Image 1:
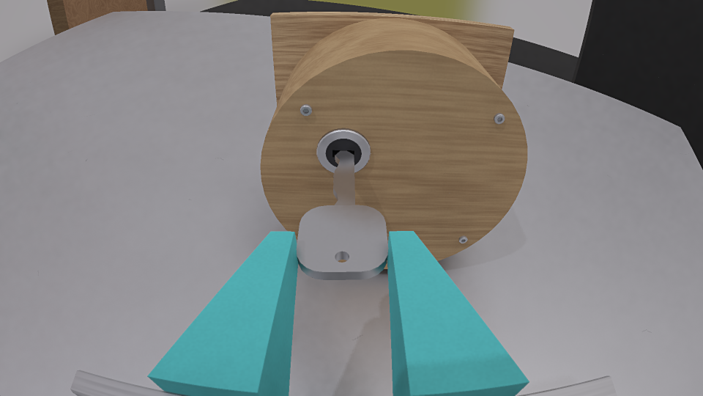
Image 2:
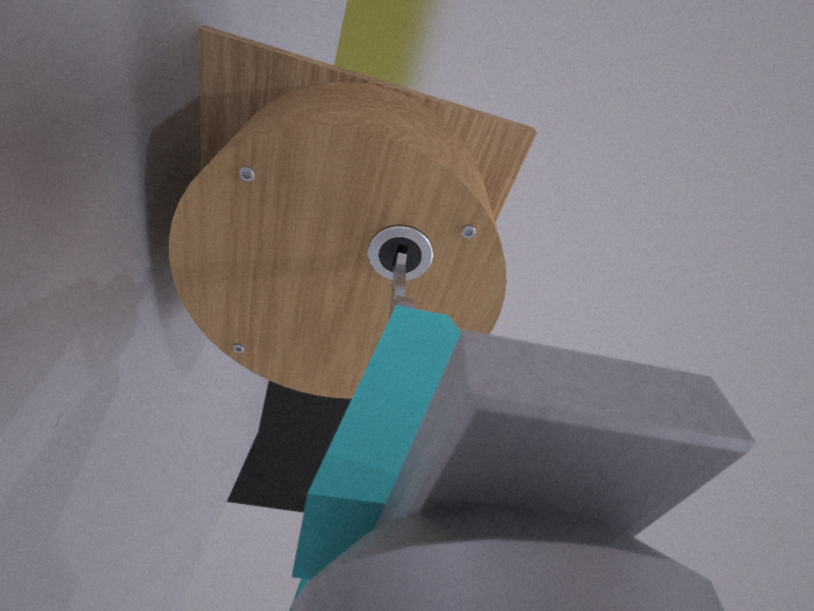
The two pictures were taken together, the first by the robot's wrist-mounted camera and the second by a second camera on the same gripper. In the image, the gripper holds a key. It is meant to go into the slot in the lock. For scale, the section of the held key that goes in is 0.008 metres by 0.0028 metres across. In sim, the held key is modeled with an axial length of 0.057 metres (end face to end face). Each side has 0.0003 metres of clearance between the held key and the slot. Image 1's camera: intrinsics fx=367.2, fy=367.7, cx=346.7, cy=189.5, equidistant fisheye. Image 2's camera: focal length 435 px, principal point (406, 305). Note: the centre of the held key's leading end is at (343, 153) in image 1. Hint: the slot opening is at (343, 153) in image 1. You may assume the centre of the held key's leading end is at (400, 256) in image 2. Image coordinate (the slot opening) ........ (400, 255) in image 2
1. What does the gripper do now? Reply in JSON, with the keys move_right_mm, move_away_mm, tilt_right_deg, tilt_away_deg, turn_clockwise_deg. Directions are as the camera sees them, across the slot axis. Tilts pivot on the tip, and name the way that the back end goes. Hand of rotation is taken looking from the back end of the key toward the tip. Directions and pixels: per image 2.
{"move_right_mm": -0.2, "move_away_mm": -0.1, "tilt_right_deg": 1, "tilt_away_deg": -1, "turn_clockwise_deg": 2}
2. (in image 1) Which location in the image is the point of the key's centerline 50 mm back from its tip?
(342, 254)
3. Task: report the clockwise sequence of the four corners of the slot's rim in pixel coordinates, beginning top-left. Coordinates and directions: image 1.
(332, 150), (354, 150), (354, 157), (332, 157)
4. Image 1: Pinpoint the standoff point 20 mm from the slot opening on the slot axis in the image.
(342, 186)
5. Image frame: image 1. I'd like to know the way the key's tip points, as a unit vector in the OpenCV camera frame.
[0.00, -0.65, 0.76]
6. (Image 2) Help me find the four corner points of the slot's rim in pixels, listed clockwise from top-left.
(398, 243), (408, 246), (401, 267), (391, 265)
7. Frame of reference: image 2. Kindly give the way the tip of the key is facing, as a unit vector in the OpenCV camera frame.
[0.03, -0.64, 0.76]
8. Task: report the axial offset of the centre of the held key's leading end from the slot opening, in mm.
0 mm
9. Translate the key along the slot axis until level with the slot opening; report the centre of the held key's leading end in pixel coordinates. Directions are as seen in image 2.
(400, 256)
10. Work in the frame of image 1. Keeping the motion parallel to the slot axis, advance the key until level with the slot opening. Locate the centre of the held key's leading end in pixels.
(343, 153)
